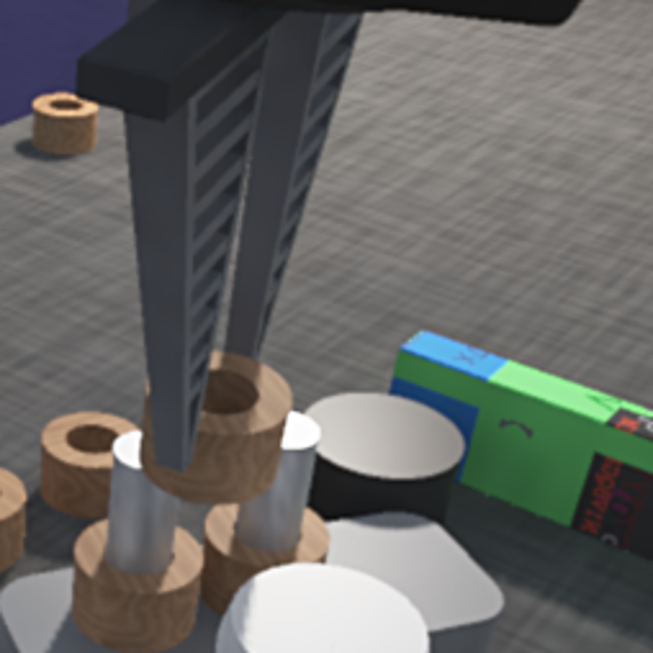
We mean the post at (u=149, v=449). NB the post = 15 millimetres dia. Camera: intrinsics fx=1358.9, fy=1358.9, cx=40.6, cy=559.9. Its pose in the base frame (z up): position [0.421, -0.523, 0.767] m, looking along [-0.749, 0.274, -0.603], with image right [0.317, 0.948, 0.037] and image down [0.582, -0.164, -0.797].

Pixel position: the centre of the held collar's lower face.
x=207, y=461

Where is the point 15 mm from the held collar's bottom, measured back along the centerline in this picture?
x=217, y=401

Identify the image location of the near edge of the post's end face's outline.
x=146, y=469

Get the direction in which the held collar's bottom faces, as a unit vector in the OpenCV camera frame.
[-0.05, 0.75, 0.66]

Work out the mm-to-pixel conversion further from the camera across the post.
2.5

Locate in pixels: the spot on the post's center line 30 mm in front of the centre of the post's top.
x=162, y=321

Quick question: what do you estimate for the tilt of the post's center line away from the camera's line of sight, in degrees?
58 degrees

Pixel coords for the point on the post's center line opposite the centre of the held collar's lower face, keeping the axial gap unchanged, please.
x=150, y=435

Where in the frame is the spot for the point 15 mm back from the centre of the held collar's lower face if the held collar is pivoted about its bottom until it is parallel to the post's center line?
x=215, y=398

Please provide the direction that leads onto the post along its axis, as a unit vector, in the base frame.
[0.00, 0.00, -1.00]

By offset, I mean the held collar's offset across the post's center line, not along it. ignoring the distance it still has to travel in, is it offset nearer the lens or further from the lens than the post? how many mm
nearer the lens, 7.7 mm

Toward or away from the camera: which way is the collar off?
Toward the camera

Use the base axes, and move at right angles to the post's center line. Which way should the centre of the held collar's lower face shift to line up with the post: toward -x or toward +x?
-x

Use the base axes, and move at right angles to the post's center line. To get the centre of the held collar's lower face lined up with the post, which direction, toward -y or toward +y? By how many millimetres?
-y, 7.4 mm

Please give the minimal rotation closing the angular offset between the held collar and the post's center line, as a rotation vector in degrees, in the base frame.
[-1, -5, 0]

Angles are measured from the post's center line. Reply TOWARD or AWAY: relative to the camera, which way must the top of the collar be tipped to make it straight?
AWAY

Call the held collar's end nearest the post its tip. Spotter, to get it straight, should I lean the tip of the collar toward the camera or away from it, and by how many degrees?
Toward the camera, 4°

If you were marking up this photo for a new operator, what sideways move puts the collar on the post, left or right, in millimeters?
Left, 12.2 mm
